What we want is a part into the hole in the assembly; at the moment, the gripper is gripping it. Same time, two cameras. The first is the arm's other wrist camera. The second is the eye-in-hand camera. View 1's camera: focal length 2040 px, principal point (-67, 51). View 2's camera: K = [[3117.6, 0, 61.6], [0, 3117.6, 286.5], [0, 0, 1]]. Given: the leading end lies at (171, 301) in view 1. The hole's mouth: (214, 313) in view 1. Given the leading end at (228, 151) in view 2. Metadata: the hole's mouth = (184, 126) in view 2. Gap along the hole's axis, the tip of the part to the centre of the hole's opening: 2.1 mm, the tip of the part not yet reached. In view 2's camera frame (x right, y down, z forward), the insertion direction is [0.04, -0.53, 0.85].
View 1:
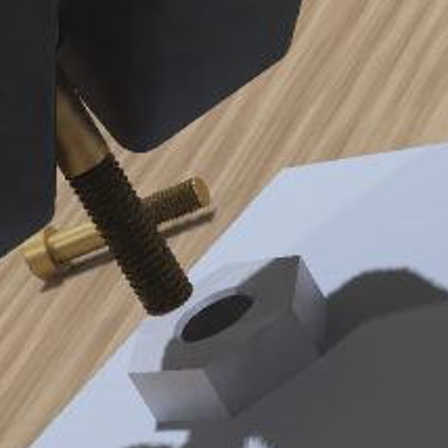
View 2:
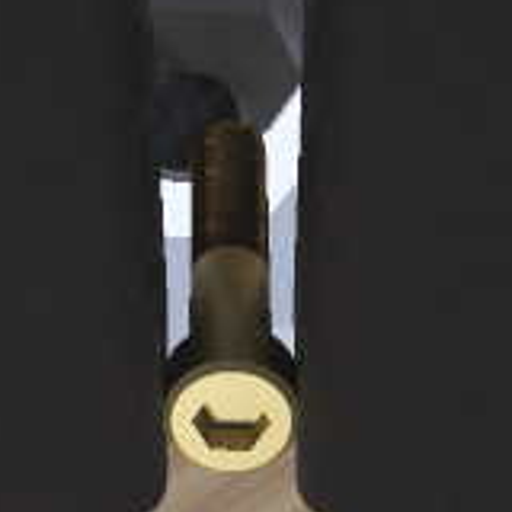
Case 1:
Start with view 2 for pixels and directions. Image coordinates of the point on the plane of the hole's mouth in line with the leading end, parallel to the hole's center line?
(228, 125)
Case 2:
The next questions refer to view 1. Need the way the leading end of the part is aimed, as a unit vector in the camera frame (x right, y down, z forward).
[0.51, 0.83, 0.22]
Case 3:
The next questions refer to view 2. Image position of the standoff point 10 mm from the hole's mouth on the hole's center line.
(182, 258)
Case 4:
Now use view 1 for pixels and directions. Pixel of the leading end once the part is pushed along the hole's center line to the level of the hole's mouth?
(189, 331)
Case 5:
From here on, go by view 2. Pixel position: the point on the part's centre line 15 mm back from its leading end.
(230, 364)
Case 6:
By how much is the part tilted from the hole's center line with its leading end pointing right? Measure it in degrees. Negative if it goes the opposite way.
0.0
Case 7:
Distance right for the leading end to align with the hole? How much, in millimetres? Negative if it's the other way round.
-1.7
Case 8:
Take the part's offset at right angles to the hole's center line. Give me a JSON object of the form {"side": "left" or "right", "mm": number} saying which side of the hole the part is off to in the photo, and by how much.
{"side": "right", "mm": 1.7}
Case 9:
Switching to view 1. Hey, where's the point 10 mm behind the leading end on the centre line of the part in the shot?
(80, 152)
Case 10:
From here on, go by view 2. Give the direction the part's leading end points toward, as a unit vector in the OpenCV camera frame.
[0.04, -0.53, 0.85]
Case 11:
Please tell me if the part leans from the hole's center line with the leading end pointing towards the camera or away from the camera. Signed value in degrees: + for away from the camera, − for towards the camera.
0.0
